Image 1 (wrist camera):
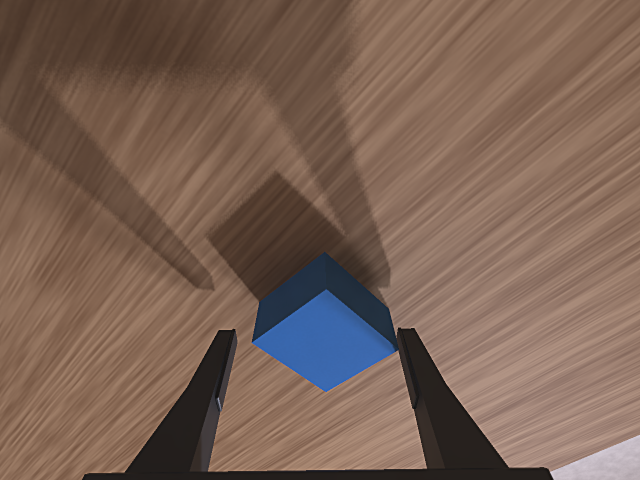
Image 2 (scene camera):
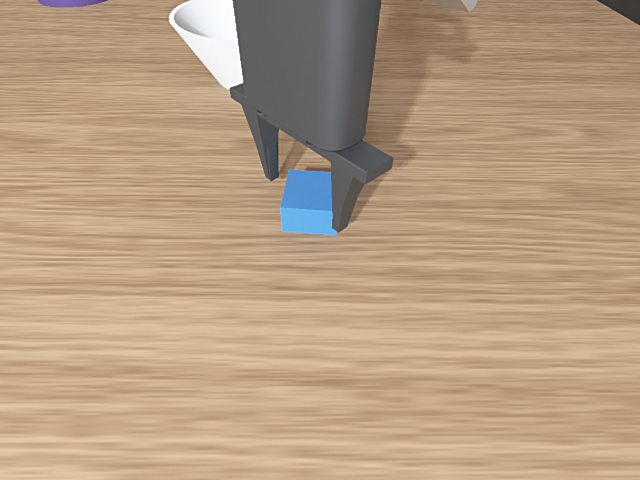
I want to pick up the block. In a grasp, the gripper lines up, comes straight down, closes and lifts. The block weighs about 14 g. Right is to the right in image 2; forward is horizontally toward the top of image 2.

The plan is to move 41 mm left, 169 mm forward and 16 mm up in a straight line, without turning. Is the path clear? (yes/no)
no
